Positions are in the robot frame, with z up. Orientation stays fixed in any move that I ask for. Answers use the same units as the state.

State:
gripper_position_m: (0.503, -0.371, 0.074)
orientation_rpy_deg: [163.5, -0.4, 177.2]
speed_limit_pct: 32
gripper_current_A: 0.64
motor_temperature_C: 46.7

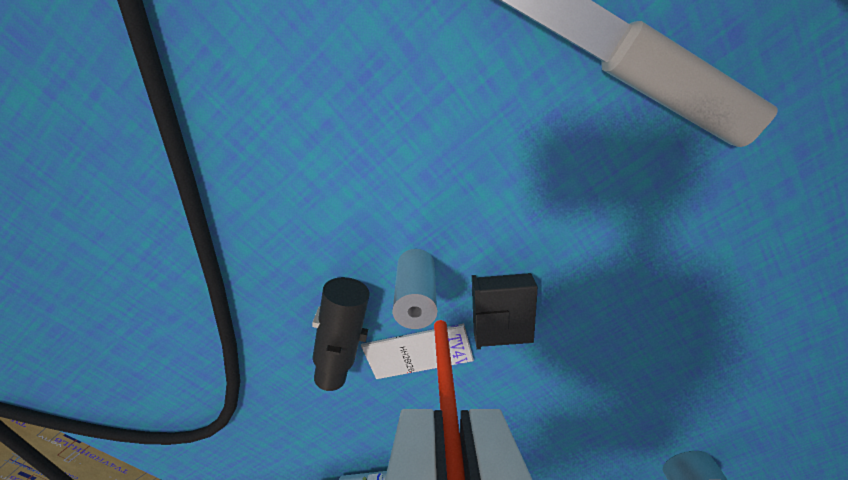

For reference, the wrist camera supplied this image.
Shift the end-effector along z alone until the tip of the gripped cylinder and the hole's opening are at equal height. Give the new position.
(0.503, -0.371, 0.069)
